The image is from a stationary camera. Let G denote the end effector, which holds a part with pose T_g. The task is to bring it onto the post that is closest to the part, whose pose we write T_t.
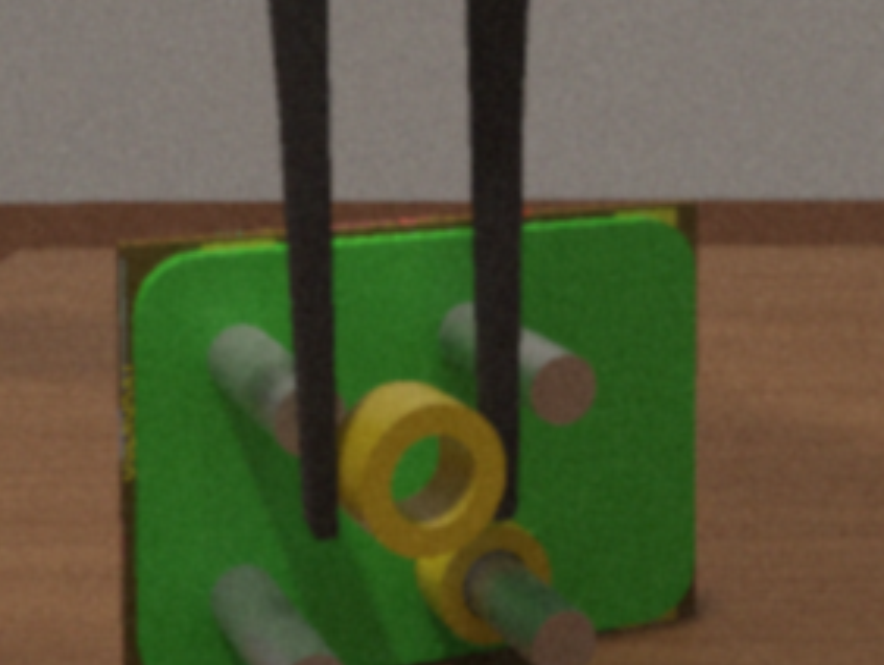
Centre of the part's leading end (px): [397, 456]
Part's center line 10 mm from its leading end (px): [423, 473]
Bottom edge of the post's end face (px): [310, 456]
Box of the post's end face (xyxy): [274, 382, 346, 457]
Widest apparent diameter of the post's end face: 77 px
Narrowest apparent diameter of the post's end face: 69 px
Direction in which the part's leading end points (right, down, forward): [-0.47, -0.04, 0.88]
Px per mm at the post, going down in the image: 6.0
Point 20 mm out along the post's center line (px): [347, 452]
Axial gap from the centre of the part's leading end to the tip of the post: 28.4 mm
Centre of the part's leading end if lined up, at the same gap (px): [363, 466]
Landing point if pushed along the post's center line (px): [342, 410]
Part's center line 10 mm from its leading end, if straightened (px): [419, 474]

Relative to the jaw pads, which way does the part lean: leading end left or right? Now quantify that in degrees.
Left, 11 degrees

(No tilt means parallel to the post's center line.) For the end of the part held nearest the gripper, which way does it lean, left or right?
right

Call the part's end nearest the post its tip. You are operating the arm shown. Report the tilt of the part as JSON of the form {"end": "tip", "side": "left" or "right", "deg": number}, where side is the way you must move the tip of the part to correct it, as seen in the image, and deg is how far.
{"end": "tip", "side": "right", "deg": 4}

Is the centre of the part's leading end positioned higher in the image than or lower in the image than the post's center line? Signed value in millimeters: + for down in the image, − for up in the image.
-1.0

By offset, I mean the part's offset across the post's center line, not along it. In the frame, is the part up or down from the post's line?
It's up from the line in the frame.
